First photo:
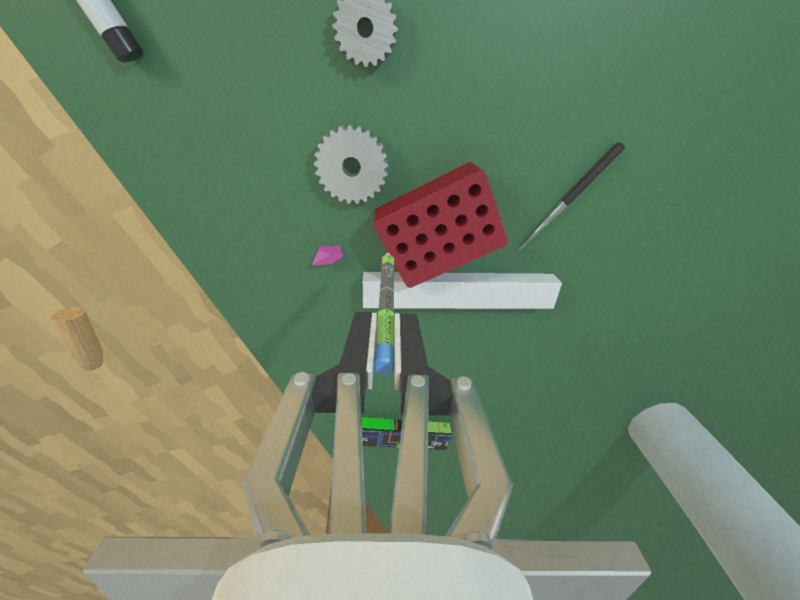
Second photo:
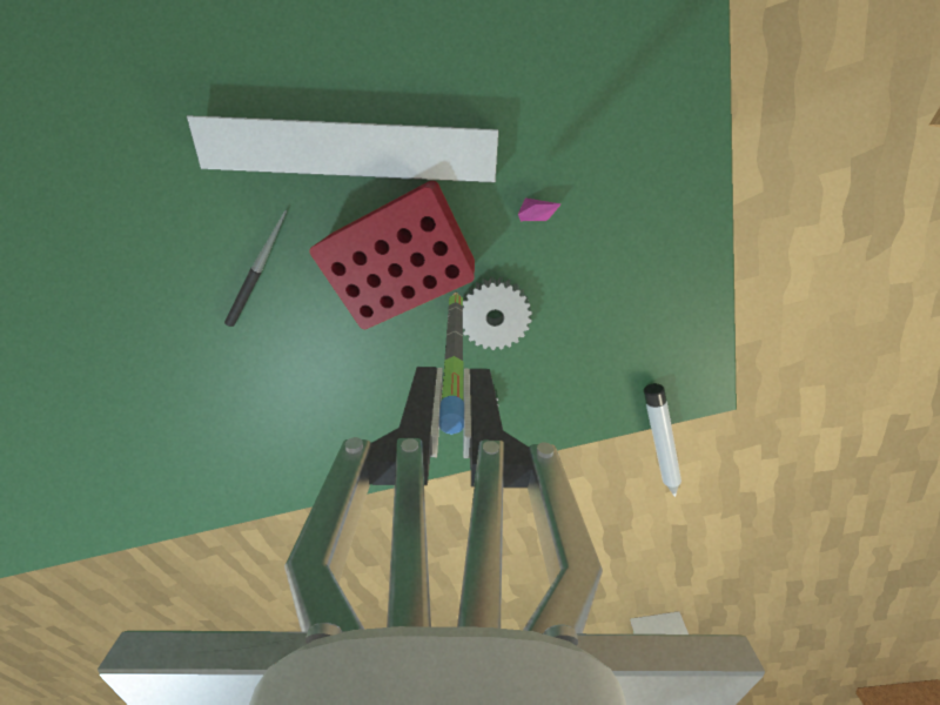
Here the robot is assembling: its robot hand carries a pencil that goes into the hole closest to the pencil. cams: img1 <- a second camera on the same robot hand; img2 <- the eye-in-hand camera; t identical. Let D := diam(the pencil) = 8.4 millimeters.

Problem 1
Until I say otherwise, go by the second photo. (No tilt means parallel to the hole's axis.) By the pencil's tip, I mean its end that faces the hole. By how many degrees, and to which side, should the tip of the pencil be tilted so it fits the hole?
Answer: 2° to the right

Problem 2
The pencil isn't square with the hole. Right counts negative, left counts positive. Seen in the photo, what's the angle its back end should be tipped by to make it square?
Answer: 2°

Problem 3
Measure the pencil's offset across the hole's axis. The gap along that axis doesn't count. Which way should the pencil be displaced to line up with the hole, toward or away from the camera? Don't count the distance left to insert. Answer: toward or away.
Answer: away

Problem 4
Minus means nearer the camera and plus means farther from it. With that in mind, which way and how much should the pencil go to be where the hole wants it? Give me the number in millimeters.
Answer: +2 mm

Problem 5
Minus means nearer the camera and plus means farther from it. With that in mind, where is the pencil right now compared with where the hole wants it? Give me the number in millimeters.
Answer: -2 mm

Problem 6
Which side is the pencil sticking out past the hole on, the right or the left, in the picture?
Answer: right

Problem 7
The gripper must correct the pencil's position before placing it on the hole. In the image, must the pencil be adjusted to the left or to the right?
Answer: To the left
